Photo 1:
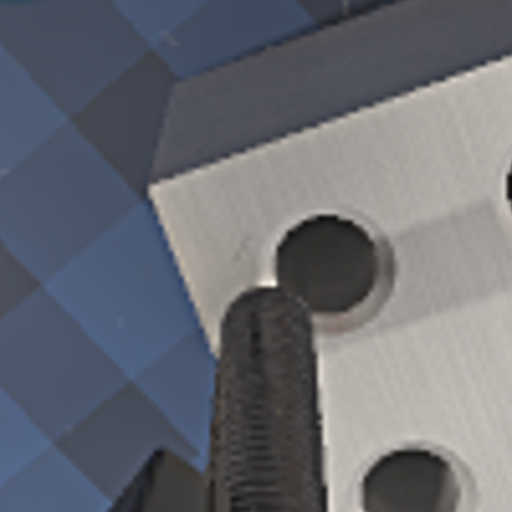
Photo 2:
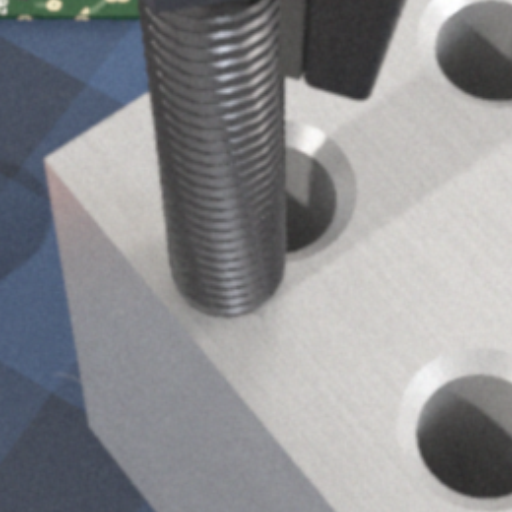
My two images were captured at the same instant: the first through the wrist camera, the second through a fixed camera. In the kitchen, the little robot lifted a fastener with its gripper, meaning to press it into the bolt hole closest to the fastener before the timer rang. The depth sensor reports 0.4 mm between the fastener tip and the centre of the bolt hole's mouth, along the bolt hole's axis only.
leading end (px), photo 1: [267, 328]
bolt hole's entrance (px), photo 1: [326, 270]
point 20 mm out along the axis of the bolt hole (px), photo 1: [339, 326]
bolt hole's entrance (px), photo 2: [274, 189]
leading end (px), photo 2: [227, 266]
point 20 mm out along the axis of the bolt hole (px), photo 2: [277, 88]
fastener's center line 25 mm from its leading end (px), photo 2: [221, 154]
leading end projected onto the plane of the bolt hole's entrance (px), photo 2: [227, 268]
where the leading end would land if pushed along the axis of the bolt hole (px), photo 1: [267, 326]

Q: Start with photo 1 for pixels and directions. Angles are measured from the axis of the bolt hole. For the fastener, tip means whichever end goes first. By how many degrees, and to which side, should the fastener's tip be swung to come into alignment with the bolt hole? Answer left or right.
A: 2 degrees, left

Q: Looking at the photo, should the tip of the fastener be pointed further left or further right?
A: It should be pointed further left.

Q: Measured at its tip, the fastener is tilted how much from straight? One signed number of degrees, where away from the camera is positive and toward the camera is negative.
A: -2°

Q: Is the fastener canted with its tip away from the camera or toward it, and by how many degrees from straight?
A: Tip toward the camera, 2°

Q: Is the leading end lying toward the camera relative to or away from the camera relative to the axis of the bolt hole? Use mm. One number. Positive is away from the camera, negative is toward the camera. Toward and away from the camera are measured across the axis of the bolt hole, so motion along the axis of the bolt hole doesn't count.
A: +6.2

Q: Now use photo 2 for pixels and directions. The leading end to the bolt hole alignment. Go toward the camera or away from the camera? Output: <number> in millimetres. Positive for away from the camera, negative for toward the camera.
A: +9.2

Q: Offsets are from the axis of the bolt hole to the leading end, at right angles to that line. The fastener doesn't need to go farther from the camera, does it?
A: Yes, it does.
